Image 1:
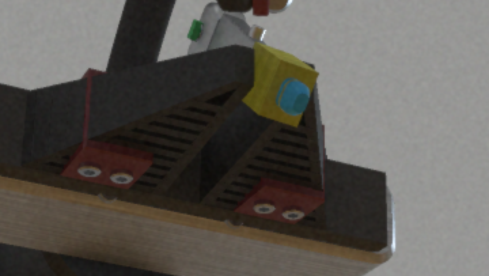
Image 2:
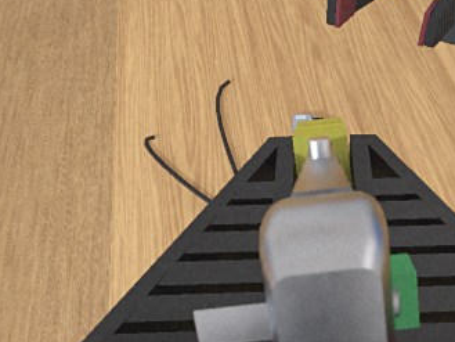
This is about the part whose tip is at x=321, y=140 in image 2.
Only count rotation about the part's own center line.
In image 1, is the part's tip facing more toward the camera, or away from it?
Toward
